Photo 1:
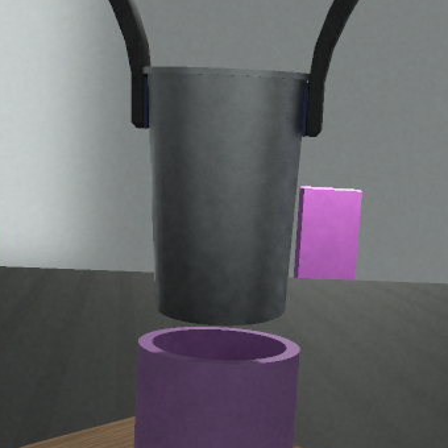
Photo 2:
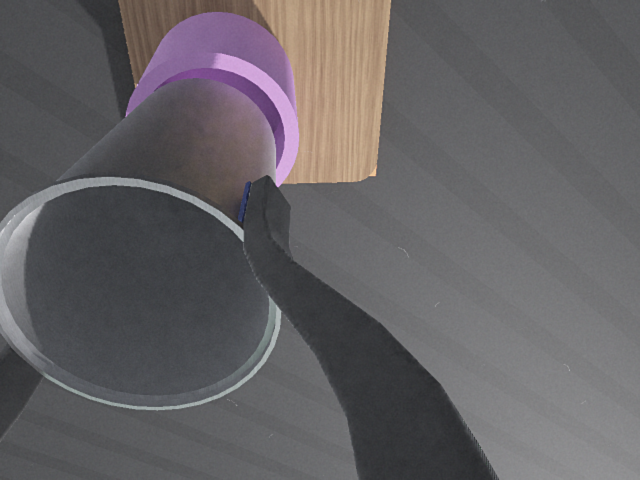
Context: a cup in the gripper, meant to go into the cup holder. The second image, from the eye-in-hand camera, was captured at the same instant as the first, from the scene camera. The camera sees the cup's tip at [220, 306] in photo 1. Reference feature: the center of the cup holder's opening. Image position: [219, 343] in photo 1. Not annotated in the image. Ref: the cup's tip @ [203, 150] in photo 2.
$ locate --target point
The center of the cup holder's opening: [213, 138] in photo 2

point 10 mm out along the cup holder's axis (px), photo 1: [221, 317]
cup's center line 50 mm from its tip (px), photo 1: [224, 169]
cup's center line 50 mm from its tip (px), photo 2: [171, 226]
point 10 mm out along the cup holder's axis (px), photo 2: [211, 151]
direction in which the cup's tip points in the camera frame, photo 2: [-0.02, -0.52, 0.86]
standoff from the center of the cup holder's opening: 14.6 mm
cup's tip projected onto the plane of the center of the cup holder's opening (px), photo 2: [208, 131]
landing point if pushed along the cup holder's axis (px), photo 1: [218, 345]
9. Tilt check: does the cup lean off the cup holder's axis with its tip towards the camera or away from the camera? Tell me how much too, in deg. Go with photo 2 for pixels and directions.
away, 4°
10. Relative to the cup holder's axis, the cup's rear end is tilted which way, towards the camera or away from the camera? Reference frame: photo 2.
towards
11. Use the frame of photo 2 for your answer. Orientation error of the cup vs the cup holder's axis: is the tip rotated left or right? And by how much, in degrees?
right, 4°
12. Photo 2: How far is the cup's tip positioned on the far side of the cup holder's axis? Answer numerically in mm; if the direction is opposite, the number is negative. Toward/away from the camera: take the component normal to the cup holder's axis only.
-2.0
